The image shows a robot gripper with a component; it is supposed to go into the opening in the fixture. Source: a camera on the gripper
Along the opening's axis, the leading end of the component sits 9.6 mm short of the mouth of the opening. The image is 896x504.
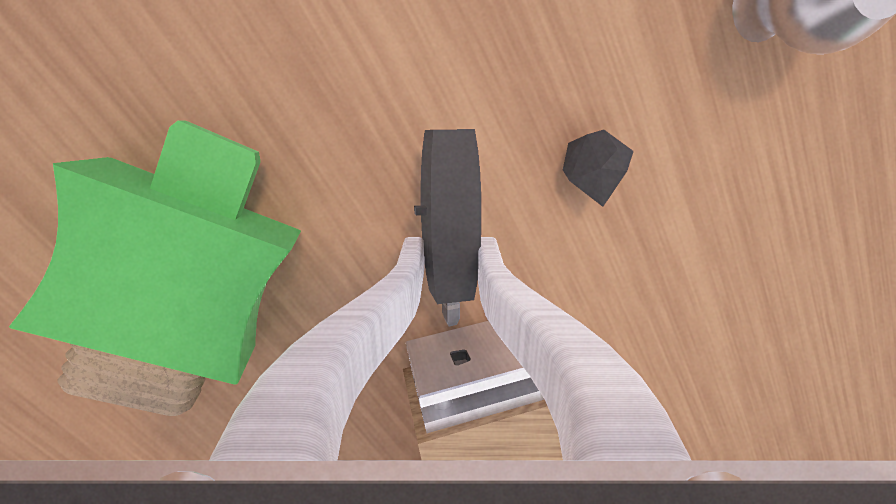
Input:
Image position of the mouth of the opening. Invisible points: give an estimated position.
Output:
(460, 356)

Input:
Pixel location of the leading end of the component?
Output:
(451, 322)

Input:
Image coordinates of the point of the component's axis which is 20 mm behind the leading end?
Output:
(450, 246)

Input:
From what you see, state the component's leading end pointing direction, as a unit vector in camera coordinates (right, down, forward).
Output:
[0.01, 0.96, 0.29]

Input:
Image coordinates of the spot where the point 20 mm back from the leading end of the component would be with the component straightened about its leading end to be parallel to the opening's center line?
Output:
(438, 249)

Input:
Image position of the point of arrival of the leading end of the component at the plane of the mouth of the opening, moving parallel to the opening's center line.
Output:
(456, 354)

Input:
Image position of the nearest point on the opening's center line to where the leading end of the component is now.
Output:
(454, 324)

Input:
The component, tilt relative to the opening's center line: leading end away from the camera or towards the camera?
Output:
Towards

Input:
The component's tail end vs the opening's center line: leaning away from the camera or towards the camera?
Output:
Away

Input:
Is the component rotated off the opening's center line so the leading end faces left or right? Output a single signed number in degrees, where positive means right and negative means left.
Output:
-8

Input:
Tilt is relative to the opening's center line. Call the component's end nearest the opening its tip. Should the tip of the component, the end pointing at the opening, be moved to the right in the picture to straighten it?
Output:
Yes

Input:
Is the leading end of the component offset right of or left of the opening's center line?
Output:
Left

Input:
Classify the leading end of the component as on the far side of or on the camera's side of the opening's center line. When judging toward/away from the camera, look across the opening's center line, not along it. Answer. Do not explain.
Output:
Far side

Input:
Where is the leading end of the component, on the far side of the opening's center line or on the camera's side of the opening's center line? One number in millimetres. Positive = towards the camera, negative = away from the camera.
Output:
-1.2

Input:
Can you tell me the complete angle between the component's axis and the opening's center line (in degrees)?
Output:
9
